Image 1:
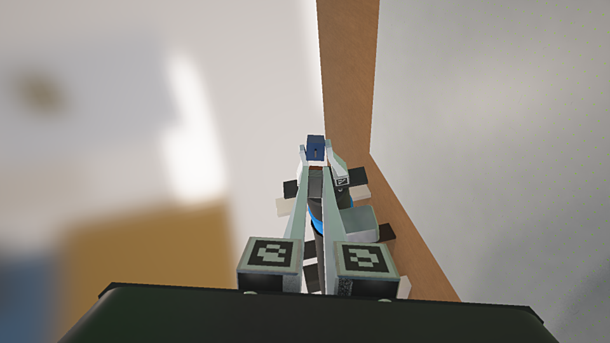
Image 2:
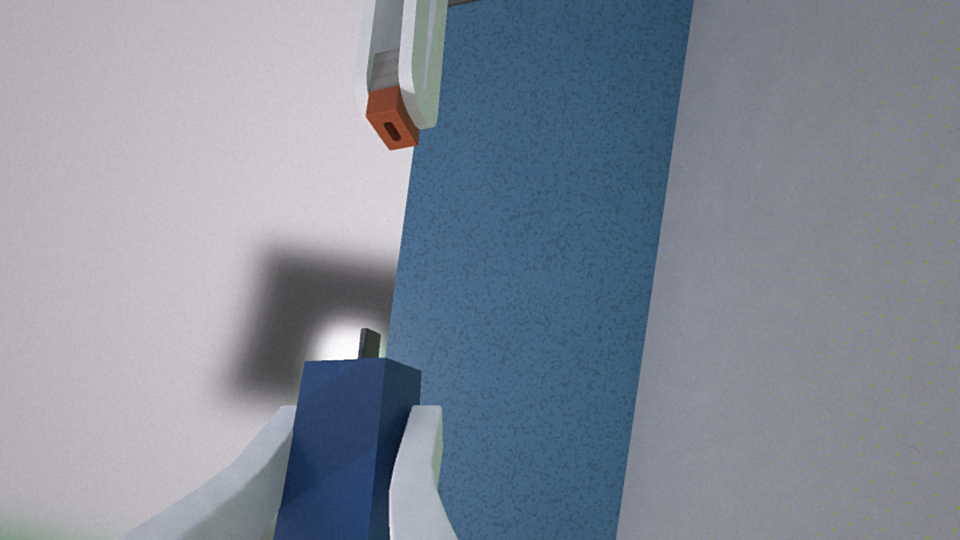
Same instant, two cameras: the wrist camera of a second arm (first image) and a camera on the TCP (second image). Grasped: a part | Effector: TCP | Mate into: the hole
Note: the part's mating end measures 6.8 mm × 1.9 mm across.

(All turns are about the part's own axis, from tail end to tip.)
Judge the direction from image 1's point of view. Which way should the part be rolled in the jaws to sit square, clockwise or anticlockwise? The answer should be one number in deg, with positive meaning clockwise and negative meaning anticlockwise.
-15

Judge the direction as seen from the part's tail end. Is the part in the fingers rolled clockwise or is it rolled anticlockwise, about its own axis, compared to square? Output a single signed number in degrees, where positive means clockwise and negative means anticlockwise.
-15
